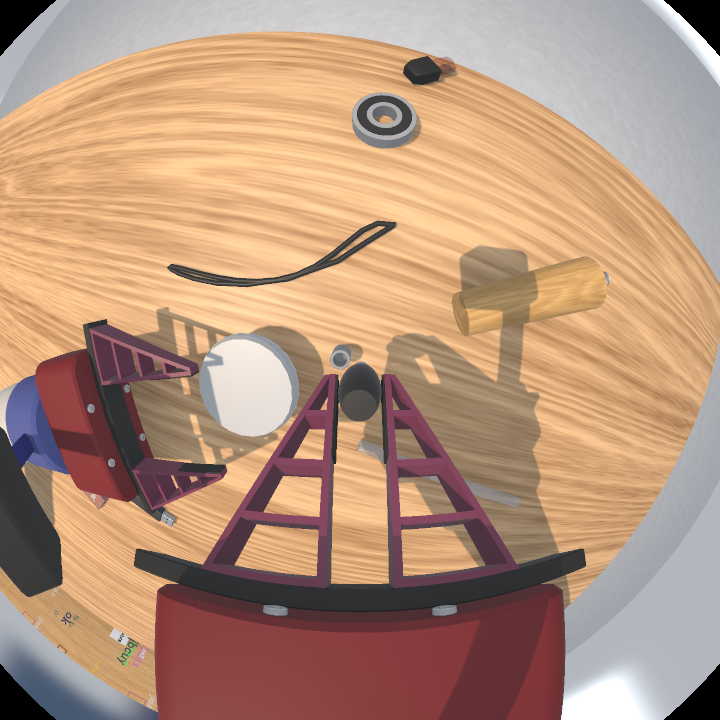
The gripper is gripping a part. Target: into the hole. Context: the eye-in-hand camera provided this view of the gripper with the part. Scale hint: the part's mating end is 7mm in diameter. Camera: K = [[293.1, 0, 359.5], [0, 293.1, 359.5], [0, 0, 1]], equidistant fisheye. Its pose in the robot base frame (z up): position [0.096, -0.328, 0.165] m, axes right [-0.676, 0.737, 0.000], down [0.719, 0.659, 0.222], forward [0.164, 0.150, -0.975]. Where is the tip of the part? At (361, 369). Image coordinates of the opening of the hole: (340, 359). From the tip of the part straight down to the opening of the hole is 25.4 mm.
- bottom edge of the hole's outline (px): (340, 366)
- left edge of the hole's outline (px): (333, 359)
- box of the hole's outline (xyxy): [333, 353, 346, 366]
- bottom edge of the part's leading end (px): (361, 376)
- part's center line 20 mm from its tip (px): (360, 382)
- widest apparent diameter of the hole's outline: 14 px
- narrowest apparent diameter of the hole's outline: 13 px
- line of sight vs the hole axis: 13 deg
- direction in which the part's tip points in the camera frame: [0.02, -0.22, 0.98]
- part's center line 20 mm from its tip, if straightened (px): (361, 382)
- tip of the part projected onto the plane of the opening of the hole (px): (360, 356)

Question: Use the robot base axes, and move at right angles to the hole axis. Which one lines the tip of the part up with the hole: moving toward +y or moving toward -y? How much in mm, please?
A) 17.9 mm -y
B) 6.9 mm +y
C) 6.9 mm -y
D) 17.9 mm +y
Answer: C

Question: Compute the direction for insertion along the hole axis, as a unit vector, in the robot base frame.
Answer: [0.00, 0.00, -1.00]

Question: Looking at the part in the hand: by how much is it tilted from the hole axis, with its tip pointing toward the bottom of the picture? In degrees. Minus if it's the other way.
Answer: 0

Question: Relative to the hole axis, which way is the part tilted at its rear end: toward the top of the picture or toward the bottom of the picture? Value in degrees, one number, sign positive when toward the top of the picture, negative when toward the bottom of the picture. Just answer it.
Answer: 0

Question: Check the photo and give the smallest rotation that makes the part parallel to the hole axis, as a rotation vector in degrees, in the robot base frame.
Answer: [-1, 0, 0]

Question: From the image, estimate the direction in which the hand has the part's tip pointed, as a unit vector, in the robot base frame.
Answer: [-0.01, 0.02, -1.00]

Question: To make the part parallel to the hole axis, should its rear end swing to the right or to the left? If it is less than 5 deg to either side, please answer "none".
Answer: none

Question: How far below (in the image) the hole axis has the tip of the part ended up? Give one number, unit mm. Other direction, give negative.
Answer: -1.7
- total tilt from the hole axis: 1 deg
